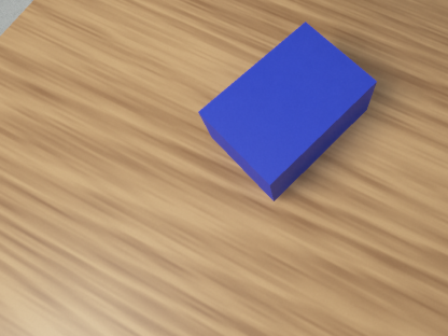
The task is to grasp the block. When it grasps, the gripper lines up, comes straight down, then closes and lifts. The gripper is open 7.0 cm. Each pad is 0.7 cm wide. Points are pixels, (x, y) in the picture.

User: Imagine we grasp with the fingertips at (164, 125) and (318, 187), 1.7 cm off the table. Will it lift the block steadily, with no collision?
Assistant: No.
